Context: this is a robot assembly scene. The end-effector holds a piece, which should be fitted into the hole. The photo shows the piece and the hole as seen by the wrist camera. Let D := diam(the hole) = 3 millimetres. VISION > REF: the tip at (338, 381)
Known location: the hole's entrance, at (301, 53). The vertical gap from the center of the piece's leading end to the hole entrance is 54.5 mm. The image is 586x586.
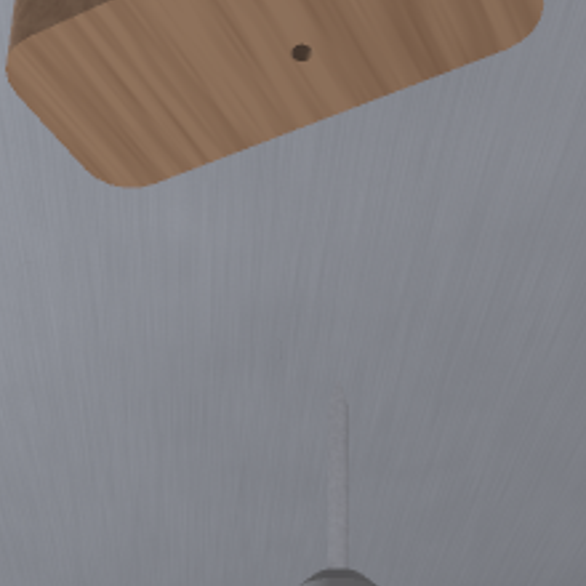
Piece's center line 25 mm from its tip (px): (338, 578)
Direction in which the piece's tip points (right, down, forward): [0.00, -0.86, 0.51]
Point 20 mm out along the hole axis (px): (306, 160)
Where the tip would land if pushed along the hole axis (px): (320, 54)
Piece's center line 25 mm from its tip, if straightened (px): (348, 577)

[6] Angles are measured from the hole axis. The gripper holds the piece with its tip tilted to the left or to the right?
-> The tip is tilted to the right.

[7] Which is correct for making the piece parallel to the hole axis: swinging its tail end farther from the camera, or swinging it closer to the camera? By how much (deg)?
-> 0 degrees

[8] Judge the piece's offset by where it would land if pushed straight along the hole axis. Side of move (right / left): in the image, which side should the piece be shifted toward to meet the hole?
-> Left

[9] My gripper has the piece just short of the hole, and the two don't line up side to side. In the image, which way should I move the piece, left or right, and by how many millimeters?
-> Left, 3 mm

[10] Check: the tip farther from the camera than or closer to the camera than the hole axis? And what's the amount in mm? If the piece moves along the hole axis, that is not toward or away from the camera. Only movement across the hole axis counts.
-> 0 mm
